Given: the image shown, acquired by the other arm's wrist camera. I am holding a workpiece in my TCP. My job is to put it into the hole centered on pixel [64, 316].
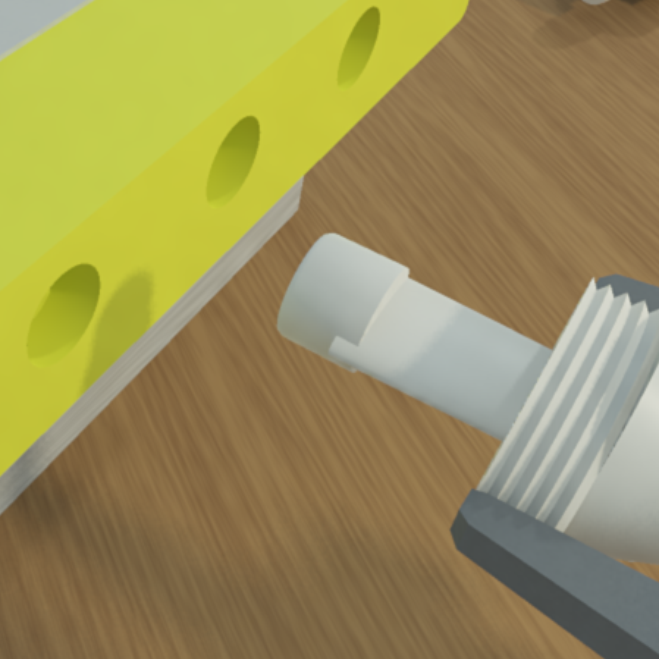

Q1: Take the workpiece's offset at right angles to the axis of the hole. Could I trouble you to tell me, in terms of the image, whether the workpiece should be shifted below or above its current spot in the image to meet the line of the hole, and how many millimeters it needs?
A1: Below, 18.9 mm
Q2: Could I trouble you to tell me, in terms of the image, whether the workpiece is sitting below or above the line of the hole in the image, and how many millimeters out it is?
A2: Above, 18.9 mm
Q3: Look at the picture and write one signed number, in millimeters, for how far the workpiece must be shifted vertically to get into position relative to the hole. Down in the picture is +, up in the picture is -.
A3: +18.9 mm
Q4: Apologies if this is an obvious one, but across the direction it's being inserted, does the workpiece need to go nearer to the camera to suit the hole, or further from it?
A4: nearer
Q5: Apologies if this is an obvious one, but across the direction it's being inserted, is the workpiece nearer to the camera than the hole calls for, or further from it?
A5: further
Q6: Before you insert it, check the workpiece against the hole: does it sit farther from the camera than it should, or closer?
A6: Farther
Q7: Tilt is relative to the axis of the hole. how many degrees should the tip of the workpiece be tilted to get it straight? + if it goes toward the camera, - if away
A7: -3°
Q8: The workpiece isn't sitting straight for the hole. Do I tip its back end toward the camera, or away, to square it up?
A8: Toward
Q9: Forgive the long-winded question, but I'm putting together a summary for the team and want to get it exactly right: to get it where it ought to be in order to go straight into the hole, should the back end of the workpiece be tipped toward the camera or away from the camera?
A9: Toward
